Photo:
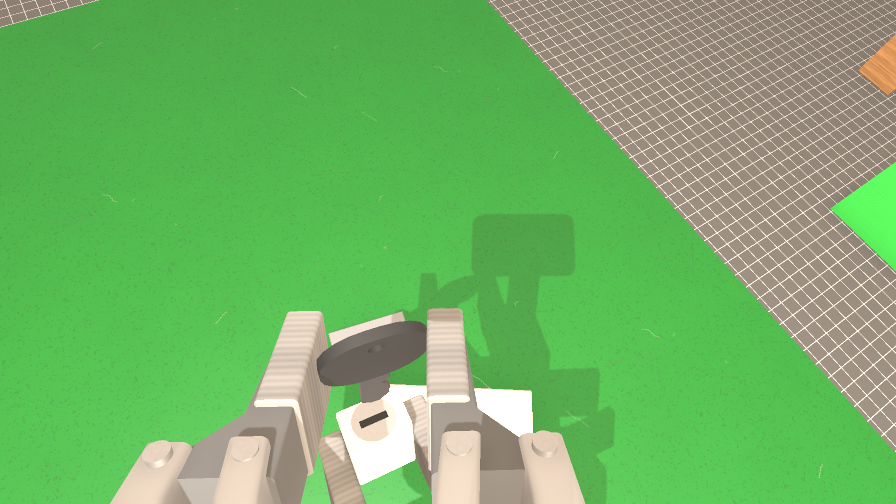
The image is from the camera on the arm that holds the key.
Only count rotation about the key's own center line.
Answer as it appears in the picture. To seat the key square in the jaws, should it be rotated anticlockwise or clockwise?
Clockwise
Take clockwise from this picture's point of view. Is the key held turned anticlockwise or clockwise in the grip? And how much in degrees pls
20° anticlockwise
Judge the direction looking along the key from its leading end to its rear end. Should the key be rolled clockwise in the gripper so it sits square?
No
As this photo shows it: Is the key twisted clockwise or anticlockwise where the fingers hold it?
Anticlockwise
